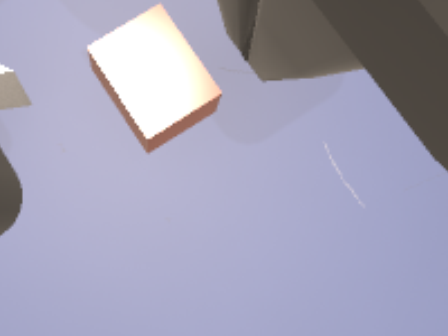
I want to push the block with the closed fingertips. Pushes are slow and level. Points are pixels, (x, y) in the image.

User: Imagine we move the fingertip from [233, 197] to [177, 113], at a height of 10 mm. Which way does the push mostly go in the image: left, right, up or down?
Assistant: up

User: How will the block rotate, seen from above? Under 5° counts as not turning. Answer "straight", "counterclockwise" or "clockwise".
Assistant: straight
